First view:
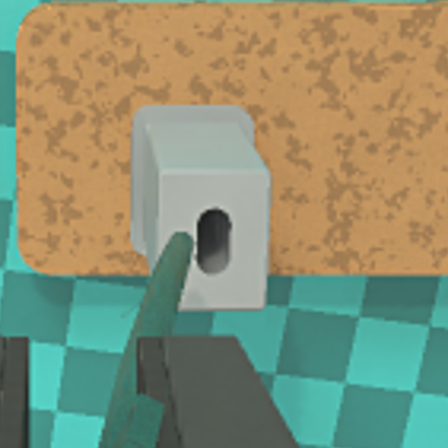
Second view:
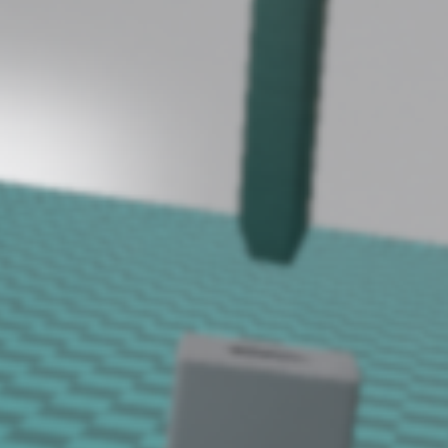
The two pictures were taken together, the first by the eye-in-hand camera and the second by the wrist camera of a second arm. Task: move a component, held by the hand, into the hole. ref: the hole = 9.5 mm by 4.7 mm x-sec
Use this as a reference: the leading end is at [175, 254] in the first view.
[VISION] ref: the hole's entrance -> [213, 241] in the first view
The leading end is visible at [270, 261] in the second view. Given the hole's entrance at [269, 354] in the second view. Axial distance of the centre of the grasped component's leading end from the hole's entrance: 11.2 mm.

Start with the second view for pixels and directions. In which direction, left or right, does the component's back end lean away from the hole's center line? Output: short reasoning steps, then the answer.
Leading end at [270, 261]
20 mm back along its center line: [284, 71]
If it were straight, that would be at [295, 69]
The difference has a component of 10.1 px left
At about 9.73 px/mm, that's 10.1 / 9.73 = 1.0 mm
Its back end leans asin(1.0 / 20) = 3° that way, so its leading end points right
=> left
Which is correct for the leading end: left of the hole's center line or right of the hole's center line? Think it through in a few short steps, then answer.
Leading end at [270, 261], hole at [269, 354]
Gap along the axis ≈ 11.2 mm
Pushed straight in, it lands at [257, 363]
Its miss has a component of 10.6 px left
Scale that way ≈ 9.1 px/mm
Offset = 10.6 / 9.1 = 1.2 mm
=> left
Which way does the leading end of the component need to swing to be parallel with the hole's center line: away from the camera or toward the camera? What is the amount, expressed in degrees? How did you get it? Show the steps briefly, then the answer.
If it were straight, the component would be seen about 83° from end-on
It's seen about 75° from end-on
Its back end leans 83 - 75 = 8° toward the camera, so its leading end points away from the camera
=> toward, 8°
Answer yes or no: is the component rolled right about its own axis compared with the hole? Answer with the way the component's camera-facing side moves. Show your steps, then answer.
Across its leading end, its midline runs from [250, 257] to [291, 265]
Matched to the hole, that would run from [247, 259] to [293, 262]
So it's rolled about 25° left
=> no
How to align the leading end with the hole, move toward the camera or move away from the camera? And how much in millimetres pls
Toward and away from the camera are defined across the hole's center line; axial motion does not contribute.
away, 6.2 mm
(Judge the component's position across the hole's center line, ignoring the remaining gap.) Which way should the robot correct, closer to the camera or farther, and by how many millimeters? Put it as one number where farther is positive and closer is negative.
+6.2 mm
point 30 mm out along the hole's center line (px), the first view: [238, 307]
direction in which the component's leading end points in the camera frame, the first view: [0.16, -0.25, 0.95]
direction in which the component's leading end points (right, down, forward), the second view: [-0.08, 0.92, 0.39]
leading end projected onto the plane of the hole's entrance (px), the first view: [169, 232]
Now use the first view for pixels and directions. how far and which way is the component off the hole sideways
5.4 mm left
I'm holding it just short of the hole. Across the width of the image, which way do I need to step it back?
To the right.
